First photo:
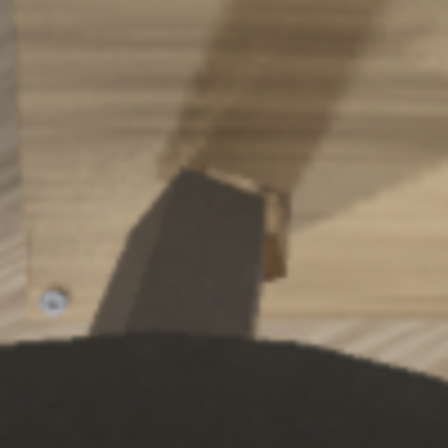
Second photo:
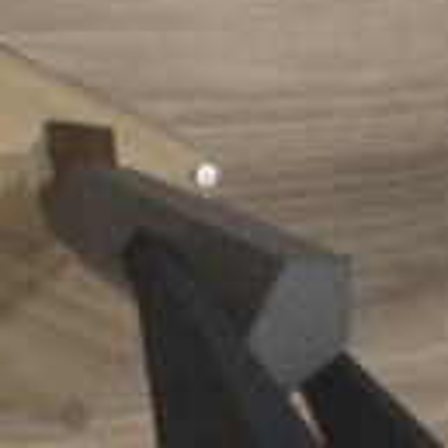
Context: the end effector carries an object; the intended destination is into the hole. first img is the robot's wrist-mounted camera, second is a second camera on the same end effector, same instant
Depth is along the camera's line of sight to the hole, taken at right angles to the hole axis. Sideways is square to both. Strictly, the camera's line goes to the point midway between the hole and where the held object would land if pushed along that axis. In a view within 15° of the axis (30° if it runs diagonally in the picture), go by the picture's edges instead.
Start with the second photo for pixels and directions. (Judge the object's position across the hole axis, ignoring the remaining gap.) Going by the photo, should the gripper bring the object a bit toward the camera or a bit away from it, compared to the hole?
A bit toward the camera, 5 mm.
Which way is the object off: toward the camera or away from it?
Away from the camera, 5 mm.
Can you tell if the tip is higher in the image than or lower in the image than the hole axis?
lower
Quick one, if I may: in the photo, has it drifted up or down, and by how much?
Down, 6 mm
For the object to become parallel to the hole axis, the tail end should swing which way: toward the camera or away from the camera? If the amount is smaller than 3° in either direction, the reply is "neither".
toward
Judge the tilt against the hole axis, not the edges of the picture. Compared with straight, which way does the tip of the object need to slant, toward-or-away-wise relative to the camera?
Away from the camera
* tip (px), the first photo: [204, 233]
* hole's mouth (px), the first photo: [226, 235]
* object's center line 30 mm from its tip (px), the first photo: [185, 309]
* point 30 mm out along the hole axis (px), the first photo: [237, 305]
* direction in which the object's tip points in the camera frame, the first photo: [0.15, -0.44, 0.89]
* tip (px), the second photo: [93, 210]
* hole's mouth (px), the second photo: [72, 171]
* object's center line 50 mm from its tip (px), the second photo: [210, 275]
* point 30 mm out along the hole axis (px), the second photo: [113, 193]
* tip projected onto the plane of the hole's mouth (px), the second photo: [78, 200]
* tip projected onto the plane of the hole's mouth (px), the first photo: [202, 208]
